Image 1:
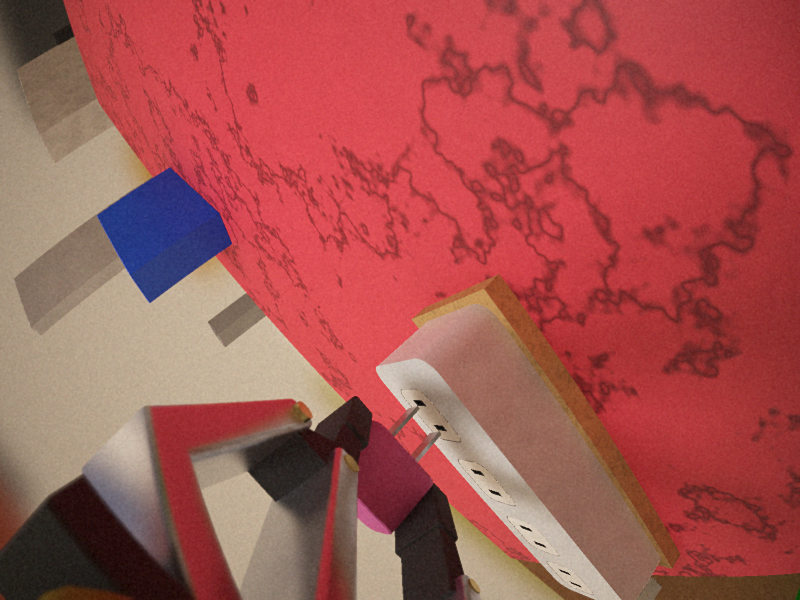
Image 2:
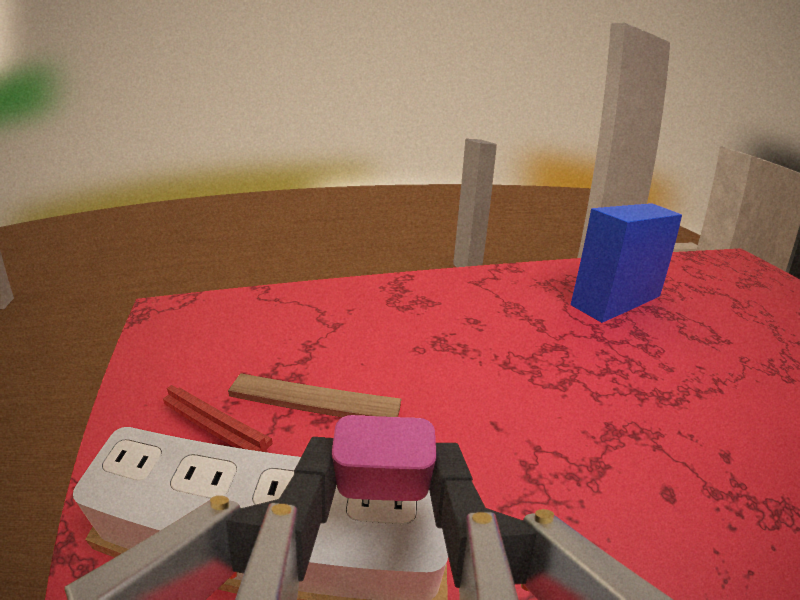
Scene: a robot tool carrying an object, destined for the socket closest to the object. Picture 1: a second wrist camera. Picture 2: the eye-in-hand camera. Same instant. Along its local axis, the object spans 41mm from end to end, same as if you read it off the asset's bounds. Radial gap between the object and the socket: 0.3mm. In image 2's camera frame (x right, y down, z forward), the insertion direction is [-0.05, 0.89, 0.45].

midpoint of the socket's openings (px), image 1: (430, 415)
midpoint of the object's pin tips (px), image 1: (425, 420)
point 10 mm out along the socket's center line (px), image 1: (411, 434)
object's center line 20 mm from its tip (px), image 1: (391, 459)
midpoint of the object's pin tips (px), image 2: (382, 497)
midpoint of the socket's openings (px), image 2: (382, 500)
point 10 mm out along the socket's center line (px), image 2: (382, 485)
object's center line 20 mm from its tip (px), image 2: (383, 473)
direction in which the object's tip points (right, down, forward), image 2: [-0.05, 0.79, 0.61]
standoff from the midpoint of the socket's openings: 3 mm
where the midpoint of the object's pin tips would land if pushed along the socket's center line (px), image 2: (382, 501)
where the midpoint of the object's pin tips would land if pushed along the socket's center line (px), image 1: (430, 415)
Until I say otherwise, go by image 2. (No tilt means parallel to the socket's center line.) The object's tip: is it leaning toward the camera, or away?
away
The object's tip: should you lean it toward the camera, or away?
toward
